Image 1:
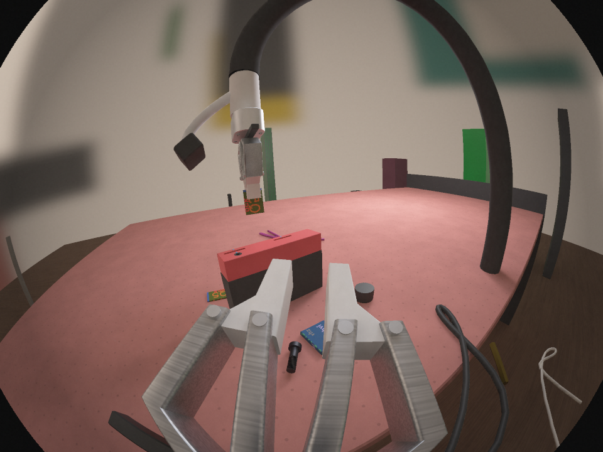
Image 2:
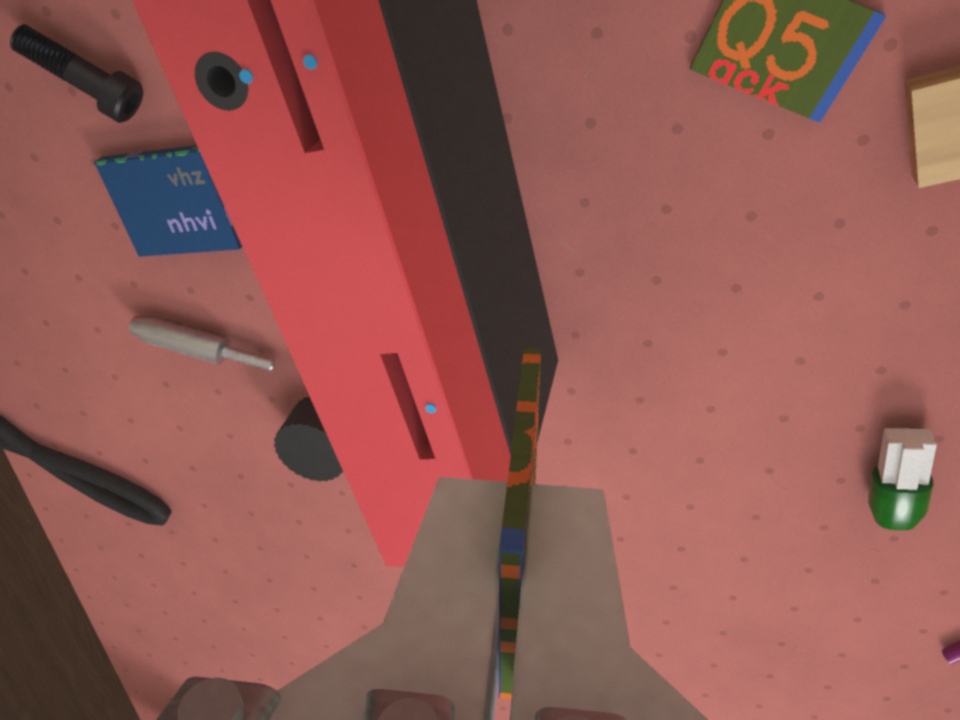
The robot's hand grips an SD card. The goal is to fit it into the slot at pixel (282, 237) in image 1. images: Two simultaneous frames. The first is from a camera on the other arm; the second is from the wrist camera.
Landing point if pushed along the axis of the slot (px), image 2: (561, 307)
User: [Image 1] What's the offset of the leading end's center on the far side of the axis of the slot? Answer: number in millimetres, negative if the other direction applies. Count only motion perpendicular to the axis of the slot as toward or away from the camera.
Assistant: 21
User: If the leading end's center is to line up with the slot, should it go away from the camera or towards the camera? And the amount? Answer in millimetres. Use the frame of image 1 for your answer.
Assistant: Towards, 21 mm
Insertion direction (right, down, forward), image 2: [0.23, -0.57, 0.79]
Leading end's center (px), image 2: (530, 422)
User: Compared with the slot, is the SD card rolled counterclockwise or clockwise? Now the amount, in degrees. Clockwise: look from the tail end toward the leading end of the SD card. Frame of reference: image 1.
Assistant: Clockwise, 14 deg
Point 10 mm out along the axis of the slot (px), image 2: (392, 443)
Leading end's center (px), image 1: (255, 213)
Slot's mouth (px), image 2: (409, 408)
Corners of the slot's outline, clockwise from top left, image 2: (379, 354), (397, 352), (435, 459), (419, 459)
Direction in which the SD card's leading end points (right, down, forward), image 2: [0.12, -0.58, 0.81]
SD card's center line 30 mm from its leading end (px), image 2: (510, 615)
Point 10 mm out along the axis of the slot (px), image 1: (282, 230)
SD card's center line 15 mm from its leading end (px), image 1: (253, 202)
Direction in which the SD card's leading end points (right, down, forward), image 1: [0.10, 0.98, 0.18]
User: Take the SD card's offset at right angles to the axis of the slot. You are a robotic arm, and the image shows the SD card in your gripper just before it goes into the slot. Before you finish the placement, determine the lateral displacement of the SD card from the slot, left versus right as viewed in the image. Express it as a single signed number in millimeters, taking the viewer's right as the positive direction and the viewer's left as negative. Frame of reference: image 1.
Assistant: -32 mm
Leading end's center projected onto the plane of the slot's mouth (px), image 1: (257, 235)
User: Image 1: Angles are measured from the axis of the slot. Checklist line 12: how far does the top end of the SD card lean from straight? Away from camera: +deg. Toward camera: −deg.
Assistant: 6°
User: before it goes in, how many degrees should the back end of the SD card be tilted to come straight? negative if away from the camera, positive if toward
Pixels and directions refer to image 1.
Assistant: +6°
